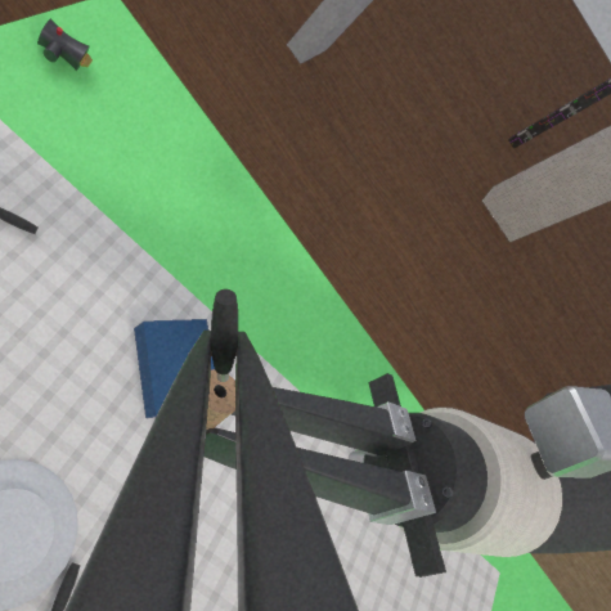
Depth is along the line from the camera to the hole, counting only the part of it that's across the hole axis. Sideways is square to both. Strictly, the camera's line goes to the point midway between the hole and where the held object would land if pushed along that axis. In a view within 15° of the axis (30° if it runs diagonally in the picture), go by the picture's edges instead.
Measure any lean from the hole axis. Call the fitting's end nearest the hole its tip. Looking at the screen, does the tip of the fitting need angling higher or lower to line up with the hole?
Higher
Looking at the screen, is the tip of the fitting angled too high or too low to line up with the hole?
Too low
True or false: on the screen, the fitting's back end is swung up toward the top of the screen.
True
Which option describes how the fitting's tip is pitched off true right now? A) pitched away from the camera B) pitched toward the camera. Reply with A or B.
A
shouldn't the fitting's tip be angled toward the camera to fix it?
yes
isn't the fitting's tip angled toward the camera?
no
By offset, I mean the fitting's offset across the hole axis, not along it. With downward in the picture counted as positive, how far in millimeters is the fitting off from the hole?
-2.8 mm
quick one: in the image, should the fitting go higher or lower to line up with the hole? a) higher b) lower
b
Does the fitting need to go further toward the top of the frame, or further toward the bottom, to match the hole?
Further toward the bottom
